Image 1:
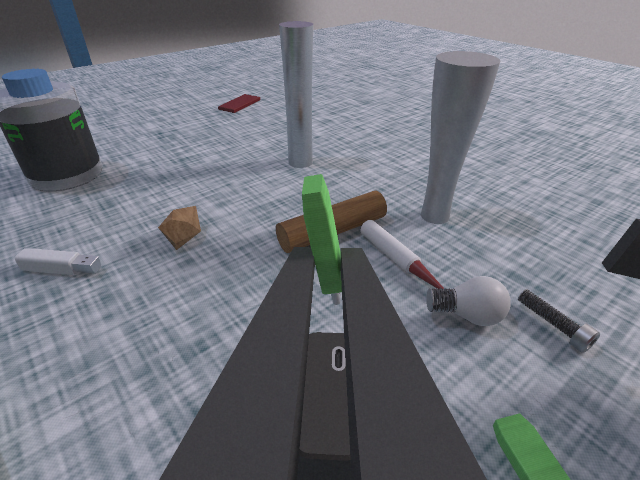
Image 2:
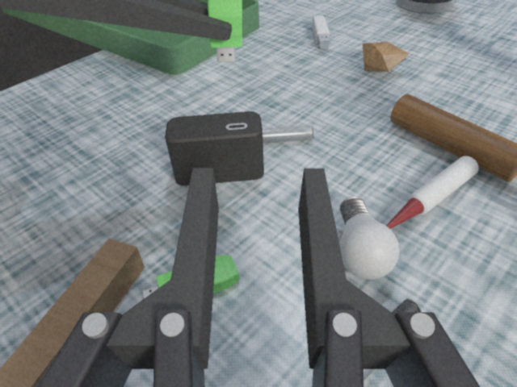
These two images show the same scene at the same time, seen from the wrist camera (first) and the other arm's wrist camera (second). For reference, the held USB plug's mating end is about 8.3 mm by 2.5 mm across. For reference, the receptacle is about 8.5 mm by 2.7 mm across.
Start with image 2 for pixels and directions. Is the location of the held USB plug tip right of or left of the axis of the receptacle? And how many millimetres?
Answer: Left, 2.0 mm
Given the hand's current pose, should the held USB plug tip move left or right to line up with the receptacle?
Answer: Right
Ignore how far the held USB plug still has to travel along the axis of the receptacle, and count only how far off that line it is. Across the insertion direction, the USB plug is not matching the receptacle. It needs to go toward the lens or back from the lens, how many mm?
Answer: Toward the lens, 1.6 mm.
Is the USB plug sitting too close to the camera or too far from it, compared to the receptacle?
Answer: Too far
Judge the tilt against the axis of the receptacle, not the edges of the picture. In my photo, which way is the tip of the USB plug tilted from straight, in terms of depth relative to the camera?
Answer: Toward the camera
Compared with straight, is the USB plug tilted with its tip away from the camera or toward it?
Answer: It's tilted with its tip toward the camera.
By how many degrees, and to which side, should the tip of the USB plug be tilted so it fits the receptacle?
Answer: 4.2° to the right
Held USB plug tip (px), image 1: (336,296)
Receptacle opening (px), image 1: (338,358)
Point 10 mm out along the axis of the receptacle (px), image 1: (339,341)
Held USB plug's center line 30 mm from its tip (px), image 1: (319,215)
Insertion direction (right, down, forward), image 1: [0.00, 0.79, 0.61]
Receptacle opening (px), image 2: (236,126)
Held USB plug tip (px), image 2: (226,61)
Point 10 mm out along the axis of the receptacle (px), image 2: (235,109)
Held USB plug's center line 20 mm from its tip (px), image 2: (225,14)
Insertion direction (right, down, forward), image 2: [0.04, 0.72, 0.69]
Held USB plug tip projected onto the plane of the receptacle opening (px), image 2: (232,125)
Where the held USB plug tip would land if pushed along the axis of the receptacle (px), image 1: (334,362)
